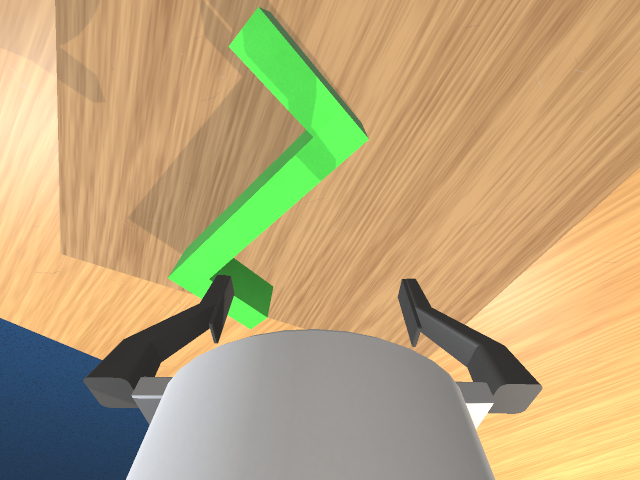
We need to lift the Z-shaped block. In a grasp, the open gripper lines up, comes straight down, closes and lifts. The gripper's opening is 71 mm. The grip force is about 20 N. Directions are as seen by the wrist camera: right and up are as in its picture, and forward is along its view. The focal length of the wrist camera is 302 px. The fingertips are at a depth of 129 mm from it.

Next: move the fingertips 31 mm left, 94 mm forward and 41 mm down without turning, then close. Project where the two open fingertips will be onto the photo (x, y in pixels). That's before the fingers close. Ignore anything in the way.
(227, 321) and (323, 322)

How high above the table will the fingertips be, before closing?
15 mm

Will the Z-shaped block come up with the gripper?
No.

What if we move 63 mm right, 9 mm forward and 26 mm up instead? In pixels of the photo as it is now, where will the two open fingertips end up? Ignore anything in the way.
(377, 224) and (532, 227)

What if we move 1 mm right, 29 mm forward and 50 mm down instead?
(251, 371) and (387, 373)
